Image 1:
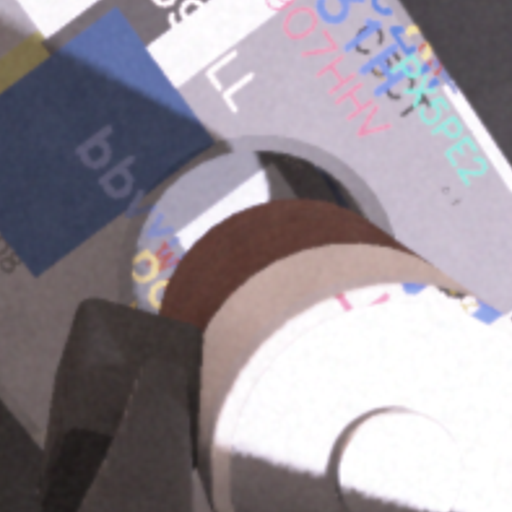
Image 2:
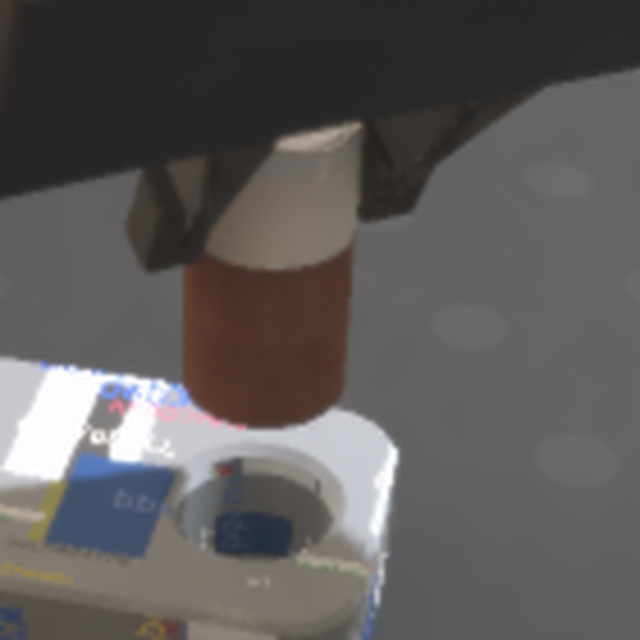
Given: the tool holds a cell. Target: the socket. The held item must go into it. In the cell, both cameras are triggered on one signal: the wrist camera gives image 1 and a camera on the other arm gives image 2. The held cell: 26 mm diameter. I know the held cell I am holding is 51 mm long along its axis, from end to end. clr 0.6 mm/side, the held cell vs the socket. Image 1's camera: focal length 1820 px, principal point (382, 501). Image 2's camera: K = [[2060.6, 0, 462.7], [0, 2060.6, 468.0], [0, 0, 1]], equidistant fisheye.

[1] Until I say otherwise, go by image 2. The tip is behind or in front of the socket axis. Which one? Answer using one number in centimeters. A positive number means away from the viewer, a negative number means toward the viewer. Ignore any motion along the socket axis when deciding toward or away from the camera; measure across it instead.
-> -0.12
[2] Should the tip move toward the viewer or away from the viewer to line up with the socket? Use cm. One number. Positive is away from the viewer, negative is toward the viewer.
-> 0.12
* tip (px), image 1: (293, 335)
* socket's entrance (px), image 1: (261, 279)
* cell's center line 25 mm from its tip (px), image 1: (337, 392)
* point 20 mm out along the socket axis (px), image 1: (288, 312)
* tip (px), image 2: (263, 381)
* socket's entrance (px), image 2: (254, 499)
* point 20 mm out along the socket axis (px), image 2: (259, 404)
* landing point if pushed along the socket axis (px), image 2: (257, 503)
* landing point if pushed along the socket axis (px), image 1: (257, 290)
